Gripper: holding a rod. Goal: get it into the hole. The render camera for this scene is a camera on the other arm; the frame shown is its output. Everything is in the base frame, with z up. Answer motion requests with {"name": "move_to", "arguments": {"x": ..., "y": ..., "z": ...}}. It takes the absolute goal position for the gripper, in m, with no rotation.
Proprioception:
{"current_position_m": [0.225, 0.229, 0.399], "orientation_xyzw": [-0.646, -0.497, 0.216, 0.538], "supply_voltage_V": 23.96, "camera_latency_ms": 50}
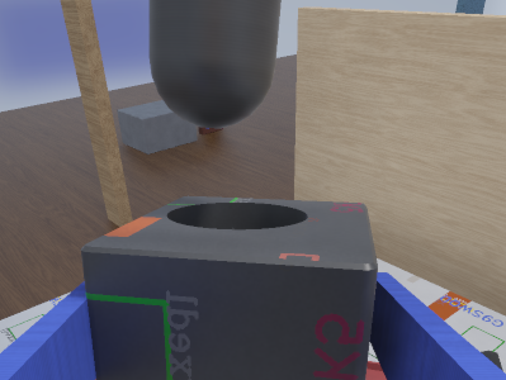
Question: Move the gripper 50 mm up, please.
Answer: {"name": "move_to", "arguments": {"x": 0.225, "y": 0.229, "z": 0.449}}

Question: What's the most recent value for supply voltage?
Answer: 23.96 V
